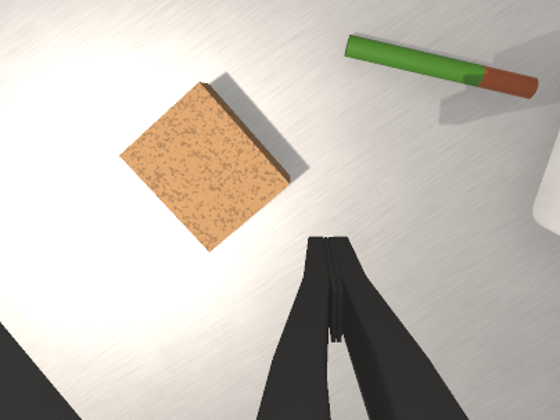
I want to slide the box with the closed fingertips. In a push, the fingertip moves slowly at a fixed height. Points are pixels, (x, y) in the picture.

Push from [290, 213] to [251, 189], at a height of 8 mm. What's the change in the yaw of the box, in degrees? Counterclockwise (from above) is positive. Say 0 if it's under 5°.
0
